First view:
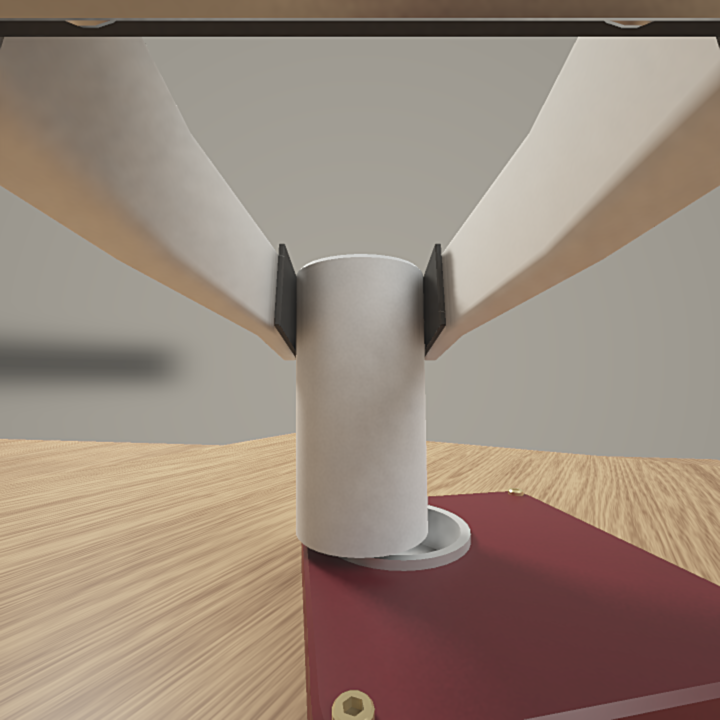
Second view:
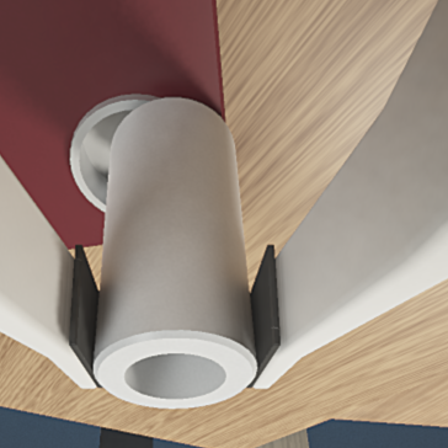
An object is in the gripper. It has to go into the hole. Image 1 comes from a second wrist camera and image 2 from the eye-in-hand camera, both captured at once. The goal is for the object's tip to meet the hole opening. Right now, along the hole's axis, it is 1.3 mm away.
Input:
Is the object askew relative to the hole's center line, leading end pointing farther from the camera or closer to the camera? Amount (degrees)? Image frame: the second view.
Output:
0.0°
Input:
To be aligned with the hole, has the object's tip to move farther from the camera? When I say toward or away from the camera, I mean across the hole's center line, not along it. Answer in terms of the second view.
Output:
Yes
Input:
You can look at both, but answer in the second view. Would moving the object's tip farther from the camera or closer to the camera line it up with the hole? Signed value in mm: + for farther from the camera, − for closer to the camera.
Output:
+4.6
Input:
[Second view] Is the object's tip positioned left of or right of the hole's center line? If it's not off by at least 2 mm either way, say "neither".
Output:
Right
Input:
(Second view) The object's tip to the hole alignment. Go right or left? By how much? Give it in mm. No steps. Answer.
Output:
Left, 10.1 mm
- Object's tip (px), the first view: (361, 526)
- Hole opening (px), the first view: (395, 525)
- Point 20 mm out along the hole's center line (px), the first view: (394, 458)
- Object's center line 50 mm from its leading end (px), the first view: (360, 357)
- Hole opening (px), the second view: (140, 169)
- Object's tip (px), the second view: (173, 160)
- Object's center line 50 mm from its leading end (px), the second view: (174, 291)
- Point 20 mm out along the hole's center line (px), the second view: (139, 215)
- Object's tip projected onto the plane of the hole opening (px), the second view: (173, 158)
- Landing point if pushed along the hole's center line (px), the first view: (361, 530)
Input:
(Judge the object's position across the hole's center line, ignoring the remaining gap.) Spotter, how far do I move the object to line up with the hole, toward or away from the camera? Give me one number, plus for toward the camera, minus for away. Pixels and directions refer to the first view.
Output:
-4.6 mm
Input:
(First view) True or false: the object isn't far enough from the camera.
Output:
True
